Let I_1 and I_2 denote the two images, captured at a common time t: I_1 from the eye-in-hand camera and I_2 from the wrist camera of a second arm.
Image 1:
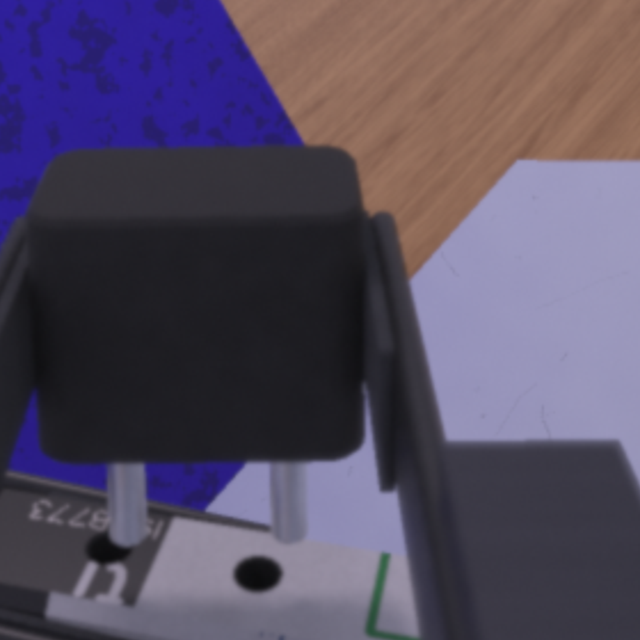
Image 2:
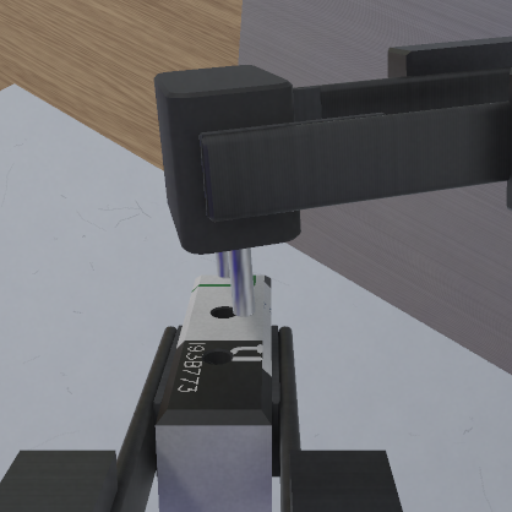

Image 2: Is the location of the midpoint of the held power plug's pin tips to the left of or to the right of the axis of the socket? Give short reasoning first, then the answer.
Tip at (235, 293), socket at (221, 332)
Gap along the axis ≈ 6.7 mm
Pushed straight in, it lands at (235, 323)
Its miss has a component of 14.9 px to the right
Scale that way ≈ 4.88 px/mm
Offset = 14.9 / 4.88 = 3.1 mm
Answer: Right

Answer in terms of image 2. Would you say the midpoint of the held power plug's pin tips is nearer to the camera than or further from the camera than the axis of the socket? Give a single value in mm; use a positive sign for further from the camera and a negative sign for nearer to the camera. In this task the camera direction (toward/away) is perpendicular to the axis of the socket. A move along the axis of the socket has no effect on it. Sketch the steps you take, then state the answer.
Image 2: tip at (235, 293), socket at (221, 332)
Image 1: tip at (209, 535), socket at (182, 560)
Let g be the gap along the axis, d the offset away from image 2's camera, and s the offset to the right in image 2
s ≈ 3.0 mm
In image 2 it looks 7.8 mm out along the axis: 0.89 g + 0.45 d - 0.01 s = 7.8
In image 1 it looks 3.2 mm across the axis (right is positive): 0.97 d - 0.26 s = 3.2
Solving: g = 6.7 mm, d = 4.1 mm
Answer: 4.1

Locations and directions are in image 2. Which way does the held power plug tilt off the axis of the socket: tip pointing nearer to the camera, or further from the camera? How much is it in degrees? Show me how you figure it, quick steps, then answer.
If it were straight, the held power plug would be seen about 66° from end-on
It's seen about 65° from end-on
Its back end leans 66 - 65 = 1° nearer to the camera, so its tip points further from the camera
Answer: 1° further

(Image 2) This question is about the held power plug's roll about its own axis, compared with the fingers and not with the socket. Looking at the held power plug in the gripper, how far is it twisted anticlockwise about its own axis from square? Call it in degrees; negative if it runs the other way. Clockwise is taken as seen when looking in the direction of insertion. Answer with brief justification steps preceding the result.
Across its tip, its midline runs from (225, 294) to (245, 291)
Square in the fingers, that would run from (225, 294) to (245, 291)
So it's rolled about 0°
Answer: 0

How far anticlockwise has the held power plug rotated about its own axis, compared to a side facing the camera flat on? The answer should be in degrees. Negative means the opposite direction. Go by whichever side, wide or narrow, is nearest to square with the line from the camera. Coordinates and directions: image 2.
9

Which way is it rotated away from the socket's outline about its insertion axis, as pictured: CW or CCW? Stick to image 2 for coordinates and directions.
CCW

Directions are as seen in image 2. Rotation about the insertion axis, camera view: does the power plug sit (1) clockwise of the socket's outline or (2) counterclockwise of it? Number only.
2

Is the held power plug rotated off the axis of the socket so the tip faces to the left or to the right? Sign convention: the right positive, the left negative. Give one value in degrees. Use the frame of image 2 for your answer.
4
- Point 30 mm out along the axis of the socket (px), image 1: (174, 343)
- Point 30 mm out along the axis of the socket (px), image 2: (218, 189)
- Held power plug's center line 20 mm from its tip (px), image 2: (227, 200)
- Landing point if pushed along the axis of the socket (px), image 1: (210, 583)
